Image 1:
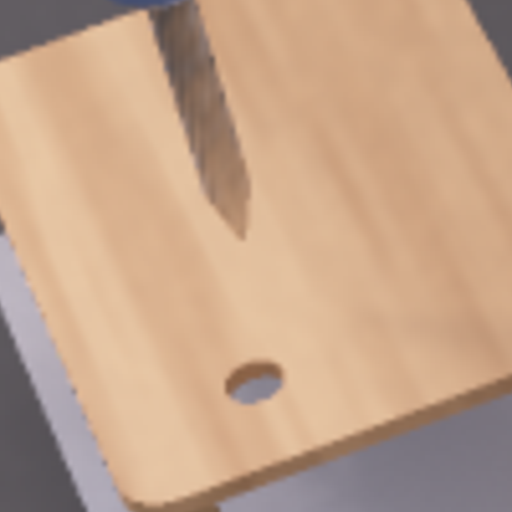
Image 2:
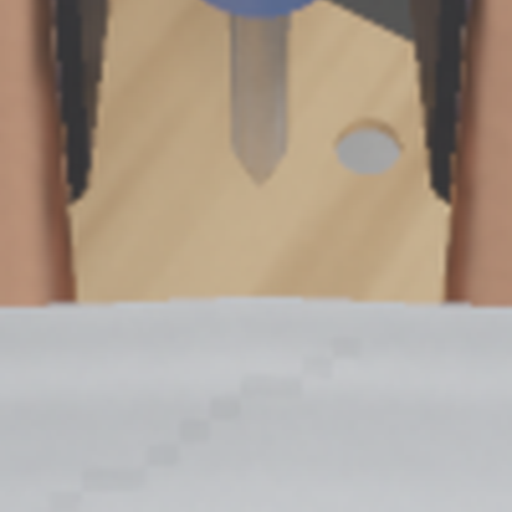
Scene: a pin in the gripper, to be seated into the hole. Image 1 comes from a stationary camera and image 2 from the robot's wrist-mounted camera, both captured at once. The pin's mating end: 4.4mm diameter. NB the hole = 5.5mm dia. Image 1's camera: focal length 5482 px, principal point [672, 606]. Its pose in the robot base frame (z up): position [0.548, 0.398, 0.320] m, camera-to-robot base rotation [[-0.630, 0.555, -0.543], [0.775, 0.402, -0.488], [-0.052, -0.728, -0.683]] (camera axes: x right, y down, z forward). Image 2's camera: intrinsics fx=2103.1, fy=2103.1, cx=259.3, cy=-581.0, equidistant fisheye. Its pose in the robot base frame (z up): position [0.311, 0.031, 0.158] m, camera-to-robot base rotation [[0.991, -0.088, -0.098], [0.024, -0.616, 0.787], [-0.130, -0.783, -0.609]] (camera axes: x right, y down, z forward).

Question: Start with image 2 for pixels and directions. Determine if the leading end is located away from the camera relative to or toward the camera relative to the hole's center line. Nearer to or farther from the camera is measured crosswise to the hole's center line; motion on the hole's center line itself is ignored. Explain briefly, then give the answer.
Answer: Image 2: leading end at [259, 184], hole at [368, 146]
Image 1: leading end at [242, 238], hole at [254, 382]
Let g be the gap along the axis, d the offset away from image 2's camera, and s the offset to the right in image 2
s ≈ -8.8 mm
In image 2 it looks -3.4 mm out along the axis: 0.48 g + 0.88 d + 0.05 s = -3.4
In image 1 it looks 12.5 mm out along the axis: 0.75 g - 0.53 d - 0.4 s = 12.5
Solving: g = 6.9 mm, d = -7.1 mm
Answer: toward
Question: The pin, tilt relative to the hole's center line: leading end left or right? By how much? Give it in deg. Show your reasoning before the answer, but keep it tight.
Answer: Leading end at [259, 184]
20 mm back along its center line: [259, 50]
If it were straight, that would be at [252, 57]
The difference has a component of 7.0 px right
At about 13.96 px/mm, that's 7.0 / 13.96 = 0.5 mm
Its rear end leans asin(0.5 / 20) = 1° that way, so its leading end points left
Answer: left, 1°
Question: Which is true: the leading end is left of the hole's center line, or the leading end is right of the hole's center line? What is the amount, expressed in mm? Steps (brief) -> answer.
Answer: Leading end at [259, 184], hole at [368, 146]
Gap along the axis ≈ 6.9 mm
Pushed straight in, it lands at [261, 222]
Its miss has a component of 106.8 px left
Scale that way ≈ 12.08 px/mm
Offset = 106.8 / 12.08 = 8.8 mm
Answer: left, 8.8 mm
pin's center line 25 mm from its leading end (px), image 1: [179, 29]
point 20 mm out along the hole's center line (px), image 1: [202, 214]
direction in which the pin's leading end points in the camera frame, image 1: [0.16, 0.66, 0.73]
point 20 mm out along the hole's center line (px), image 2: [372, 22]
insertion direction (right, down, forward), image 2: [0.03, 0.75, 0.66]
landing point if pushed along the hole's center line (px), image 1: [260, 295]
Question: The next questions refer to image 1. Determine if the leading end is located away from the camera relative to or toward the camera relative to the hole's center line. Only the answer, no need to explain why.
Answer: away
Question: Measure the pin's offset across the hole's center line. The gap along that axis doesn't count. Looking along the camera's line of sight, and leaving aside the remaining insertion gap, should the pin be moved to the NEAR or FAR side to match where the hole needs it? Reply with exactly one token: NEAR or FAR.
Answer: NEAR
